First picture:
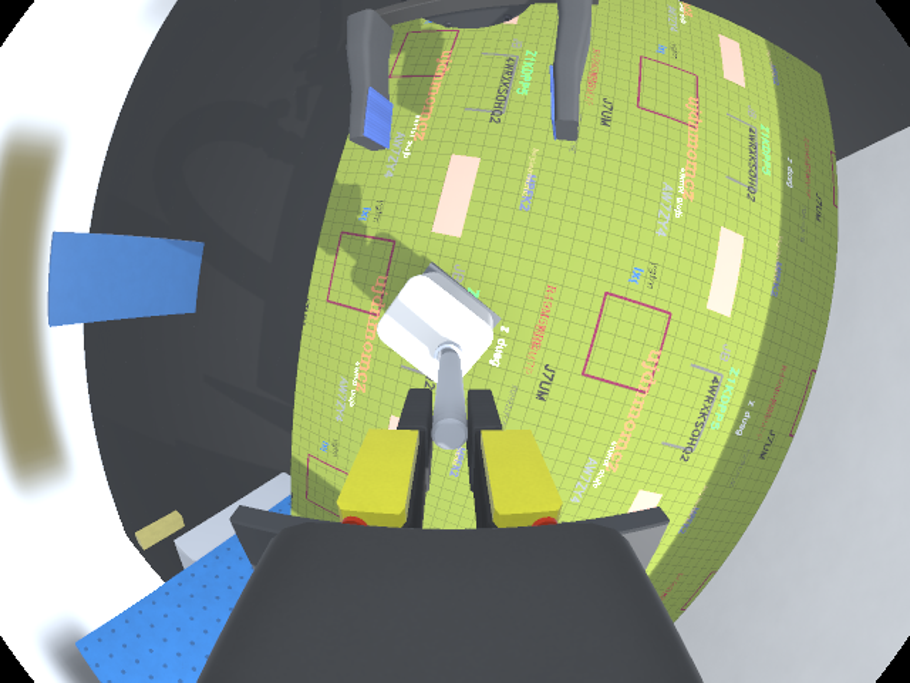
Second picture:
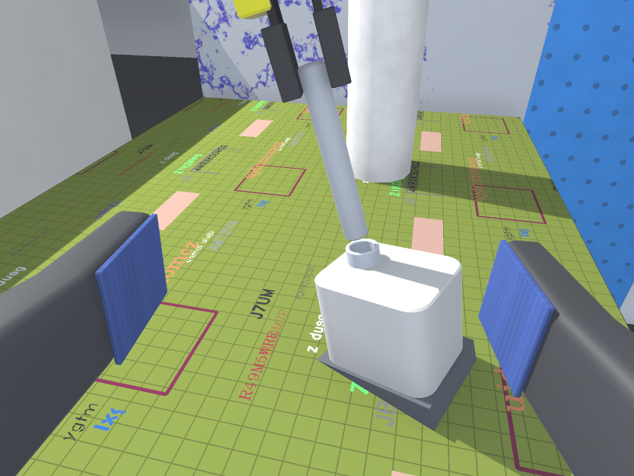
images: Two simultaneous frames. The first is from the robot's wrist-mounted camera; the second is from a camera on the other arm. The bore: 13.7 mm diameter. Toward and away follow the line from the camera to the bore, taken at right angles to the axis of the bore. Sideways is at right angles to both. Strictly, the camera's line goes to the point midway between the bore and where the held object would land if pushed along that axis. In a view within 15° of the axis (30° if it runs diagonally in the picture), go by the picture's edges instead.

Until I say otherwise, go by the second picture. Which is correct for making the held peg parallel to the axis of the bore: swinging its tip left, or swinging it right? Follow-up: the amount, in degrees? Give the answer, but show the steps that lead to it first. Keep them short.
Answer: Tip at x=356, y=235
50 mm back along its center line: x=333, y=147
If it were straight, that would be at x=344, y=144
The difference has a component of 11.8 px left
At about 2.04 px/mm, that's 11.8 / 2.04 = 5.8 mm
Its rear end leans asin(5.8 / 50) = 7° that way, so its tip points right
So: 7° left

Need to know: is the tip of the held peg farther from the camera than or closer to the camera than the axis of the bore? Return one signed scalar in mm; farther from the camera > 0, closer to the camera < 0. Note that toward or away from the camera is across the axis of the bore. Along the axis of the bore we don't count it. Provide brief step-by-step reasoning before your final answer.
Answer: The second picture: tip at x=356, y=235, bore at x=362, y=246
The first picture: tip at x=450, y=361, bore at x=447, y=358
Let g be the gap along the axis, d the offset away from the second picture's camera, and s the offset to the right in the second picture
s ≈ -2.2 mm
In the second picture it looks 5.9 mm out along the axis: 0.89 g + 0.47 d = 5.9
In the first picture it looks 1.2 mm out along the axis: 0.31 g + 0.88 d + 0.35 s = 1.2
Solving: g = 6.7 mm, d = -0.1 mm
So: -0.1
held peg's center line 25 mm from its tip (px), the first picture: x=450, y=375
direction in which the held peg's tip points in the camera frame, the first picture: [-0.01, -0.24, 0.97]
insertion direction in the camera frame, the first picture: [0.10, -0.24, 0.97]
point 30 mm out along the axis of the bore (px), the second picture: x=355, y=195
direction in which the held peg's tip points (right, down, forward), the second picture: [0.27, 0.86, 0.43]
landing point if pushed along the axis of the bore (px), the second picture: x=358, y=246
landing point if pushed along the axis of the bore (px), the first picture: x=451, y=358
